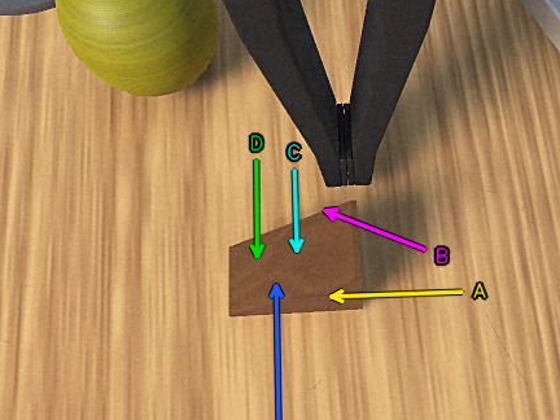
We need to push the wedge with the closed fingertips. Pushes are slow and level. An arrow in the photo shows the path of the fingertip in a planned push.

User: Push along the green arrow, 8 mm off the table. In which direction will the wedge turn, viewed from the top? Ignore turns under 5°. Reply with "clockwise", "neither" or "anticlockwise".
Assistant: anticlockwise
